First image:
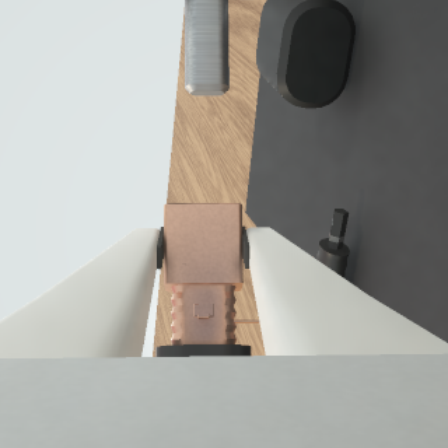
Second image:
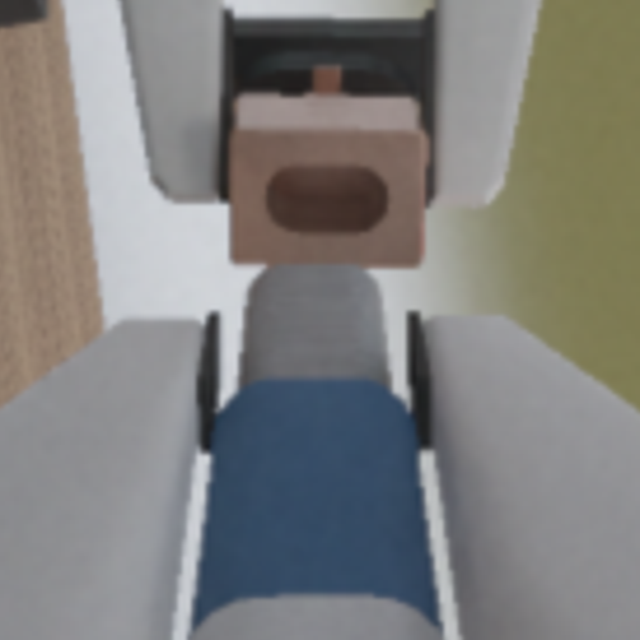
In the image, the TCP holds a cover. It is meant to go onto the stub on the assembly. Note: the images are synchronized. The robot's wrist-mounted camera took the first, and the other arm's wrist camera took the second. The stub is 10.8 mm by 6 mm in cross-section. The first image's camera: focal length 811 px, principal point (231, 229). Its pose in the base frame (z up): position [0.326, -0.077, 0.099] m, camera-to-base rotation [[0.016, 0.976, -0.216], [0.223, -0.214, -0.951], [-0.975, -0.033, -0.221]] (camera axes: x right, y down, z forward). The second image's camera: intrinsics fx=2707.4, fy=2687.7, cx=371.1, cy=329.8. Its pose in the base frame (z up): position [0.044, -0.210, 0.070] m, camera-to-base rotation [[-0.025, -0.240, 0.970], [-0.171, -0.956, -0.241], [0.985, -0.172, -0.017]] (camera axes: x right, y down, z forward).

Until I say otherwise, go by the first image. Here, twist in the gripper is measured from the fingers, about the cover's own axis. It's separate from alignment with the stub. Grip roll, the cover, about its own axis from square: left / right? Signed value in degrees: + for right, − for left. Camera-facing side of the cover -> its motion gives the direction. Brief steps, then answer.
Across its leading end, its midline runs from (165, 209) to (240, 209)
Square in the fingers, that would run from (165, 209) to (240, 209)
So it's rolled about 0°
So: 0
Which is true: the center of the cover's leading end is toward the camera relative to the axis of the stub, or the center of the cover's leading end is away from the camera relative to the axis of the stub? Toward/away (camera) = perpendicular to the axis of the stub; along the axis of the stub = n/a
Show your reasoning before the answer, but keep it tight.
The first image: leading end at (203, 209), stub at (207, 93)
The second image: leading end at (326, 199), stub at (313, 297)
Let g be the gap along the axis, d the offset away from the first image's camera, and s the offset to the right in the first image
s ≈ -1.2 mm
In the first image it looks 26.6 mm out along the axis: 0.93 g + 0.38 d = 26.6
In the second image it looks 8.8 mm out along the axis: 0.23 g - 0.97 d + 0.02 s = 8.8
Solving: g = 29.5 mm, d = -2.1 mm
So: toward
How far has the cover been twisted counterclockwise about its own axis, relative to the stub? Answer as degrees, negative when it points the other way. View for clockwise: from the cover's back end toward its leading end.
1
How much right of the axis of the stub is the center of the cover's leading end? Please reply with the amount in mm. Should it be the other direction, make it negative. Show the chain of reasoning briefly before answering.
Leading end at (203, 209), stub at (207, 93)
Gap along the axis ≈ 29.6 mm
Pushed straight on, it lands at (202, 89)
Its miss has a component of 4.9 px left
Scale that way ≈ 4.15 px/mm
Offset = 4.9 / 4.15 = 1.2 mm
So: -1.2
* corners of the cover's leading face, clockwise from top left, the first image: (163, 202), (242, 202), (239, 215), (166, 216)
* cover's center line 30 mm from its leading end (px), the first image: (203, 339)
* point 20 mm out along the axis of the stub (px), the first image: (207, 172)
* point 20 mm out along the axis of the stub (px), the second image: (313, 244)
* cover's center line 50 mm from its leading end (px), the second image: (323, 109)
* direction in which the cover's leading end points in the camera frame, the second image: [0.02, 0.24, -0.97]
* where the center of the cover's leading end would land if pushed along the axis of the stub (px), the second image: (329, 271)
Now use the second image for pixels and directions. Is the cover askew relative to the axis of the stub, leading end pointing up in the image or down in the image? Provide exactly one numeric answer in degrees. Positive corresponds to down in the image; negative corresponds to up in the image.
0
